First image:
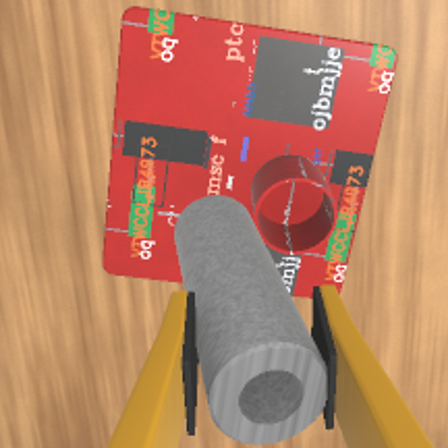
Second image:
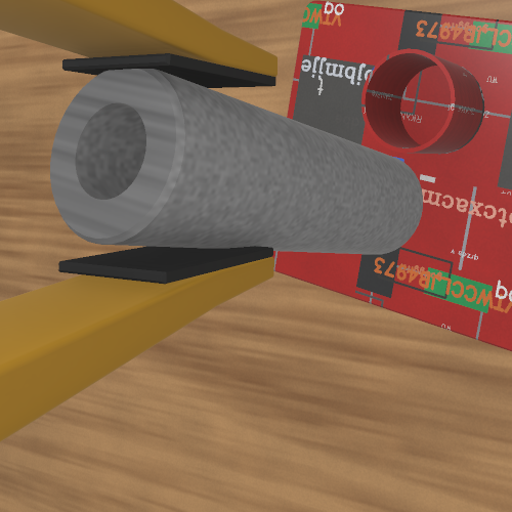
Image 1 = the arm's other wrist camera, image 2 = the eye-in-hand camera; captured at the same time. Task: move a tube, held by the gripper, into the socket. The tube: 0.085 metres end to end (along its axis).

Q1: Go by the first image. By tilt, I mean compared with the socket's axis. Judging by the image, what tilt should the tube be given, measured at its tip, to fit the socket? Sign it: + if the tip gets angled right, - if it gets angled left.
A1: 9°

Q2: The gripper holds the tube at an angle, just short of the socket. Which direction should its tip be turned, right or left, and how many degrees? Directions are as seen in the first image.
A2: Right, 9 degrees

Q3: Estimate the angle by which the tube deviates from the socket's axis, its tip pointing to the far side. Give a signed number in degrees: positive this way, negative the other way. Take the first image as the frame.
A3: -1

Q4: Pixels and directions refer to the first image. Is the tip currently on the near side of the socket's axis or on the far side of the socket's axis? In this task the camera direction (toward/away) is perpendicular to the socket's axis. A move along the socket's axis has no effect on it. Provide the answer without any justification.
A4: Near side
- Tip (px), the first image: (214, 232)
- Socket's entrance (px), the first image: (296, 217)
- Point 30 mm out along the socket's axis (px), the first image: (306, 254)
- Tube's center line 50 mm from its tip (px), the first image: (241, 310)
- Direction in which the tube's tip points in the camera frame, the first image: [-0.19, -0.36, 0.91]
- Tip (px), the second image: (377, 204)
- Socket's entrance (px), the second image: (406, 100)
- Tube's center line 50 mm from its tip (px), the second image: (261, 181)
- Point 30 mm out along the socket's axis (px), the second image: (354, 89)
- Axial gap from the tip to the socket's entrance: 13.9 mm
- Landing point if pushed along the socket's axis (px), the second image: (400, 201)
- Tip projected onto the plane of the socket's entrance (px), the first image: (214, 216)
